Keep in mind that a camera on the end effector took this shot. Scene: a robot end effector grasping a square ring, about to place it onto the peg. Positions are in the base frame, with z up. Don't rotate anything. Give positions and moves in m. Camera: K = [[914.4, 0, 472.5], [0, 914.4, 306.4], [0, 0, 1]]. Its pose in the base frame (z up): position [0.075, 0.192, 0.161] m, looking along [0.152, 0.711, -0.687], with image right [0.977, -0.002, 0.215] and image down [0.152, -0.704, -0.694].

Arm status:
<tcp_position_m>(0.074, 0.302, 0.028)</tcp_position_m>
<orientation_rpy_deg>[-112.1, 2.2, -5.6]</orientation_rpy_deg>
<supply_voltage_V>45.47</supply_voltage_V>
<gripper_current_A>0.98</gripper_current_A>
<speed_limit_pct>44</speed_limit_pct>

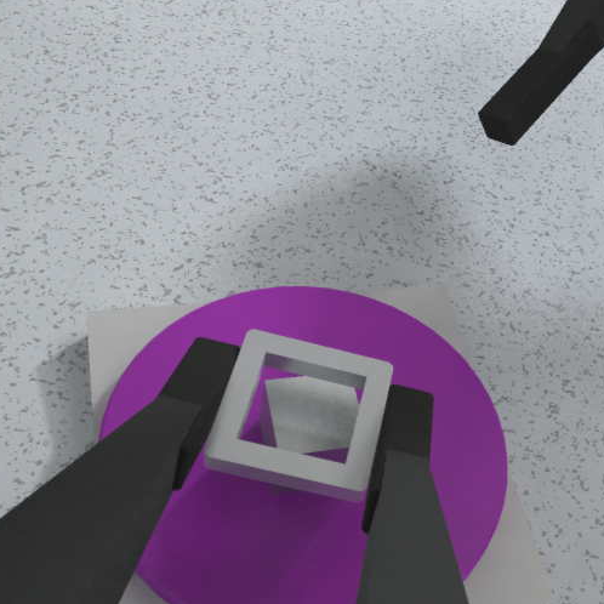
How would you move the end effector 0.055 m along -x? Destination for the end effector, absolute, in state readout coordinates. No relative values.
(0.019, 0.302, 0.028)
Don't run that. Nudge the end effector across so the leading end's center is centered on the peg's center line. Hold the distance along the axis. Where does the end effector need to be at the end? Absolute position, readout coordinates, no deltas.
(0.076, 0.308, 0.028)
